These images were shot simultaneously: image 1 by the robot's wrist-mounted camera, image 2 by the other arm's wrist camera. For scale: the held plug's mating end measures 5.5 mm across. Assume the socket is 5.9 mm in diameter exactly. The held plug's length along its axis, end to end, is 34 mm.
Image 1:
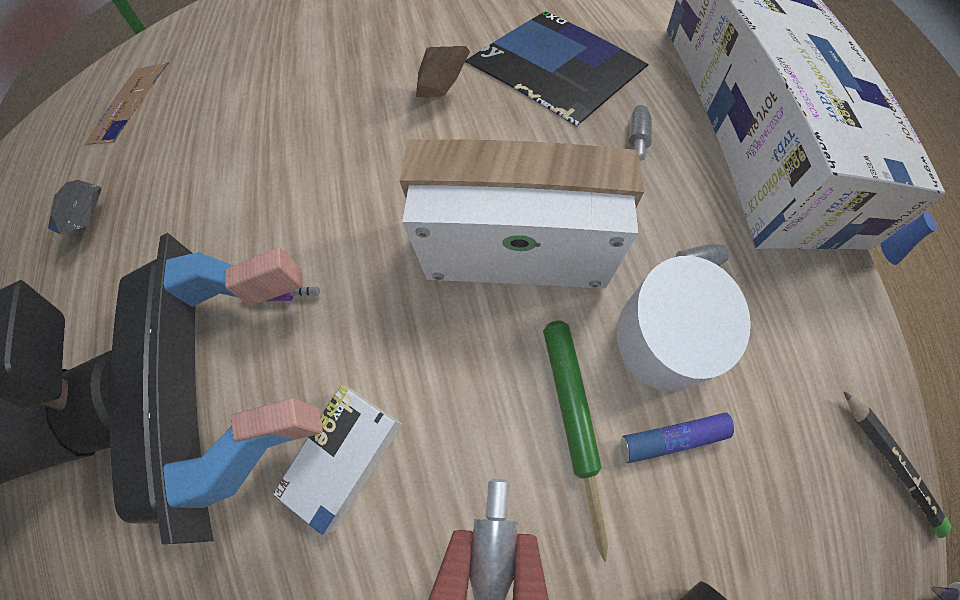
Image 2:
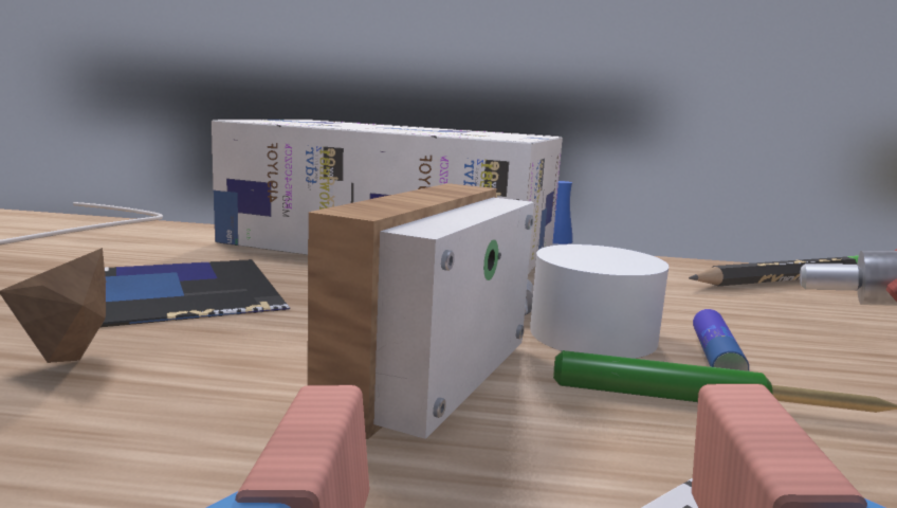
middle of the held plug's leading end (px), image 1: (499, 479)
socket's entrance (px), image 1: (519, 243)
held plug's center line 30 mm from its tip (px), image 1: (490, 590)
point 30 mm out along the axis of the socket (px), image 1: (515, 334)
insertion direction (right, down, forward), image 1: [0.07, -0.94, 0.33]
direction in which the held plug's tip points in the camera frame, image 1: [0.08, -0.89, 0.46]
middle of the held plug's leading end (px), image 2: (800, 276)
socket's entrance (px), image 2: (491, 260)
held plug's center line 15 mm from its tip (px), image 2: (883, 278)
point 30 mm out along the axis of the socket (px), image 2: (605, 277)
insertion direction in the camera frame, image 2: [-0.91, -0.14, 0.39]
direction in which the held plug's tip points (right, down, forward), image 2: [-0.91, -0.01, 0.42]
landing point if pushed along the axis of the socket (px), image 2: (490, 234)
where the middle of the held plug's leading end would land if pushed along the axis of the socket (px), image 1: (513, 232)

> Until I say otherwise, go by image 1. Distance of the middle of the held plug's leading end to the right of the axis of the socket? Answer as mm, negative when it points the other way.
-2

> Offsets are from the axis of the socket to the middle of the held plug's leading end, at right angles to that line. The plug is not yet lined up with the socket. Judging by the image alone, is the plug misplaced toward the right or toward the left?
Toward the left

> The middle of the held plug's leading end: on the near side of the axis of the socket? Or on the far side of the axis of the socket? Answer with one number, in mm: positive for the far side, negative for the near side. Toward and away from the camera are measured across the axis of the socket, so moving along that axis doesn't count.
-7

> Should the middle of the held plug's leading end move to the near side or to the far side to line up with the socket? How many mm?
far side, 7 mm

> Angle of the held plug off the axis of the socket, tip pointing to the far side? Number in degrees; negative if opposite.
+8

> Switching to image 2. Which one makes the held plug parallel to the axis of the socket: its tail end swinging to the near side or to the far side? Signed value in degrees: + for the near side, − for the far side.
-2

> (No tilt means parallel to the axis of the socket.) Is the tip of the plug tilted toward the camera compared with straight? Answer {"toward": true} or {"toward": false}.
{"toward": false}
